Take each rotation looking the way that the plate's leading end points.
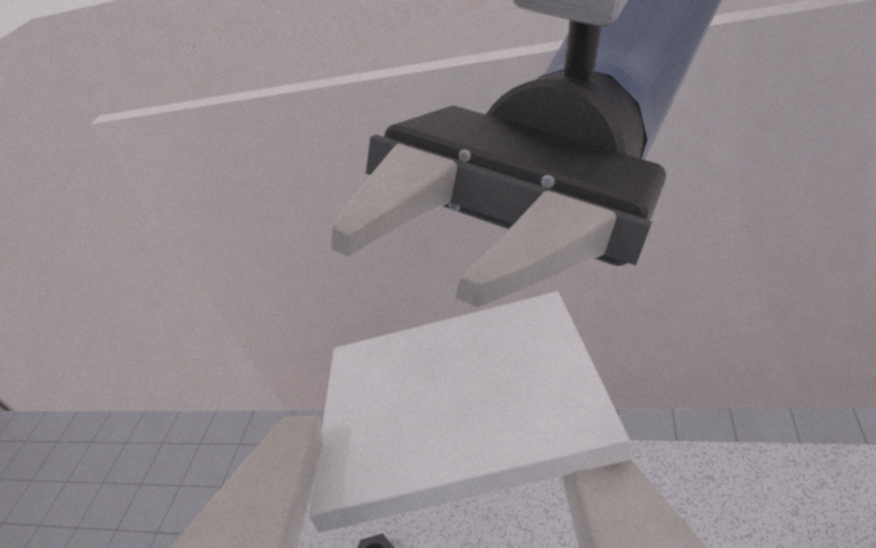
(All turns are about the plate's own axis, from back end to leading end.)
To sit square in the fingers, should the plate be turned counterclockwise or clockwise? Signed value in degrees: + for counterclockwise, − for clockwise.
-14

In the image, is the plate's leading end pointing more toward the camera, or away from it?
Away
